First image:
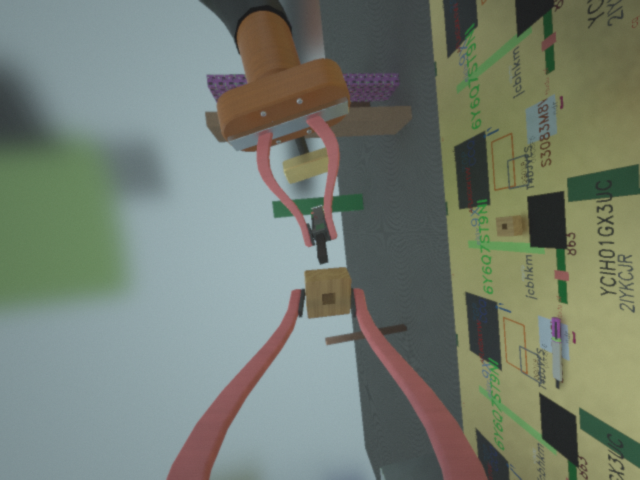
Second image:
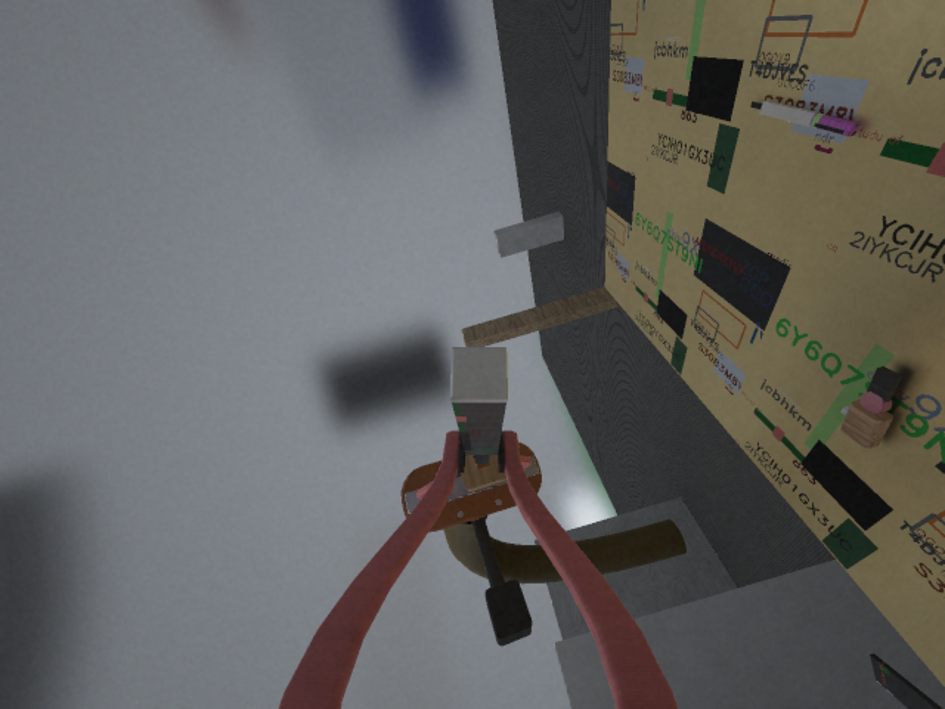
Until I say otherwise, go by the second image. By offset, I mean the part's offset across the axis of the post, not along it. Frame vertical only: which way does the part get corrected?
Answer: Toward the bottom

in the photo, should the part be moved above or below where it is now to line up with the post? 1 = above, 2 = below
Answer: 2

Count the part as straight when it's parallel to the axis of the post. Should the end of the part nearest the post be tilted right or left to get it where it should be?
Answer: right
